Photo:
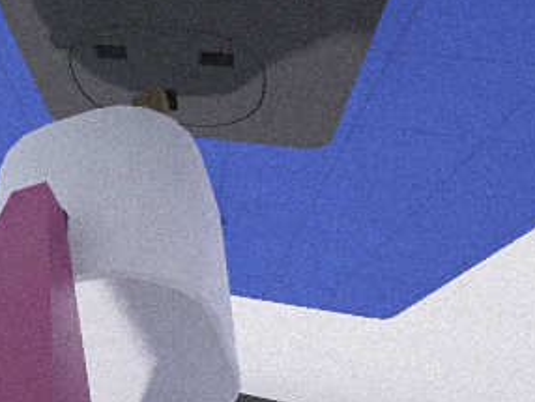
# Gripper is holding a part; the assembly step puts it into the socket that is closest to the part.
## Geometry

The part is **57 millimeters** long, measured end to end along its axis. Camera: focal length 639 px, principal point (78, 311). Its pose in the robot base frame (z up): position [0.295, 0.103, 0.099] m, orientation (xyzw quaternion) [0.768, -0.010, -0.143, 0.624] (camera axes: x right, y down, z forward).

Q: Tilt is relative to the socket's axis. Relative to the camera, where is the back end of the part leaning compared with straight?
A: Toward the camera

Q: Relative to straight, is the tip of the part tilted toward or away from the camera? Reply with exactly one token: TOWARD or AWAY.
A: AWAY

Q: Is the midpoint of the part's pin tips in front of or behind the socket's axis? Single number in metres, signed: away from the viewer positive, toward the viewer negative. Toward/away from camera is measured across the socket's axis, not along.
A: 0.000

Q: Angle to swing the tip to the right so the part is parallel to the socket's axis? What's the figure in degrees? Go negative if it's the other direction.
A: 7

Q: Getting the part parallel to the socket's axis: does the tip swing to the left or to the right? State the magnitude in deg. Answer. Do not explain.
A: 7° right

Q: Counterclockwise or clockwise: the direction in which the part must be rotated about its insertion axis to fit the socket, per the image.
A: clockwise

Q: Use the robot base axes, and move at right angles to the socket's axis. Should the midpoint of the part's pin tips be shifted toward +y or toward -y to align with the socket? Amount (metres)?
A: 0.002 m -y

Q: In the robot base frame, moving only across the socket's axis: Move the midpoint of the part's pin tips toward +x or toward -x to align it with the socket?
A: +x

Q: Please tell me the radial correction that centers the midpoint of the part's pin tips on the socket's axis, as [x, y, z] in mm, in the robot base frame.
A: [7.5, -1.7, 0.0]

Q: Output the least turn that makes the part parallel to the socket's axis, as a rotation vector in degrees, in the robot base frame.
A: [26, -13, 0]
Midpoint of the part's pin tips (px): (114, 151)
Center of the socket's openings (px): (165, 81)
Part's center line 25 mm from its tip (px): (112, 233)
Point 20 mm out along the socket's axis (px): (148, 165)
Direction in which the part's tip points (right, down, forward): [0.05, -0.78, 0.62]
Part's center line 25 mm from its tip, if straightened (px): (90, 261)
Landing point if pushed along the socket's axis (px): (130, 74)
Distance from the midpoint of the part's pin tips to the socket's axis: 0.008 m
